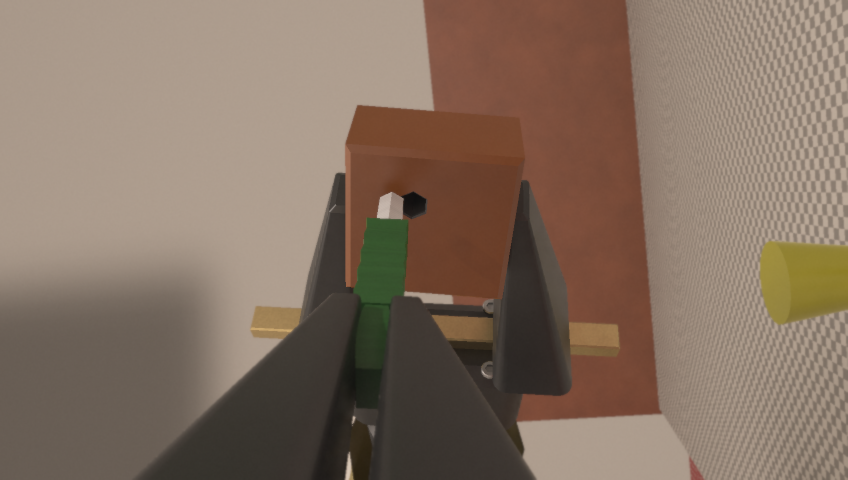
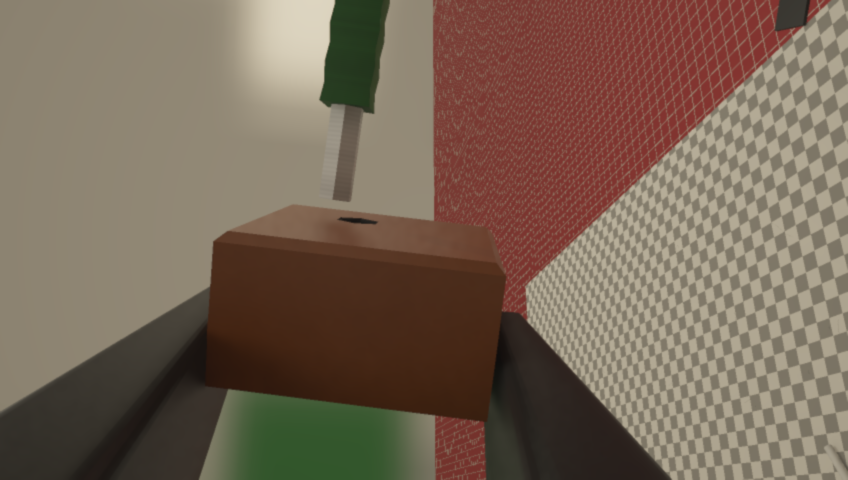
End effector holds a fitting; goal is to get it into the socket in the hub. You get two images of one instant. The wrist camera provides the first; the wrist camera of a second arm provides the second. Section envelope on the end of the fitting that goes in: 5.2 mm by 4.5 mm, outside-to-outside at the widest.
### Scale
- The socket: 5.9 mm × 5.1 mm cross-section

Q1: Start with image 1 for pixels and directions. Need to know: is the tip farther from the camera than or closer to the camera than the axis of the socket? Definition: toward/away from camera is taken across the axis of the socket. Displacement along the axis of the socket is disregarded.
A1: Closer
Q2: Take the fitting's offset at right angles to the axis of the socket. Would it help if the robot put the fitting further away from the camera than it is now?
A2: Yes
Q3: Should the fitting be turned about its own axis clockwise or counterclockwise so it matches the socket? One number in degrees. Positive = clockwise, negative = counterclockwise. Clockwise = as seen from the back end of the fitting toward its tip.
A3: +1
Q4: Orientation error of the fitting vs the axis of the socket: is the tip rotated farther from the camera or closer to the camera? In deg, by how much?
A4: Farther, 6°
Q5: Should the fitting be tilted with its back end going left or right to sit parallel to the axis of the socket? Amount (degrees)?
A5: Left, 1°
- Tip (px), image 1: (391, 203)
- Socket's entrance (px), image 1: (412, 205)
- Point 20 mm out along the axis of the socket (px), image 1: (405, 266)
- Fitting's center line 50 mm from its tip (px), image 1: (370, 375)
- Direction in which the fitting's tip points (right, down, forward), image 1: [0.02, -0.50, 0.87]
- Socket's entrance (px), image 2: (358, 220)
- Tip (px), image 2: (335, 199)
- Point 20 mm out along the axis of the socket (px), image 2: (371, 83)
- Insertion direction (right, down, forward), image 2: [-0.11, 0.98, 0.15]
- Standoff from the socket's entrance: 2.5 mm
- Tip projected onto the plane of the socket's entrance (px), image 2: (333, 216)
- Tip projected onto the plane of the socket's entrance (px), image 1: (392, 196)
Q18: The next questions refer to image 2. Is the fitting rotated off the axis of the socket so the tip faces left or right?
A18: Left
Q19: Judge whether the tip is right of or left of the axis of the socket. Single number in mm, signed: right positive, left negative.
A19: -3.7
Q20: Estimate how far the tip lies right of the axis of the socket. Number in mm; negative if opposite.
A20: -3.7
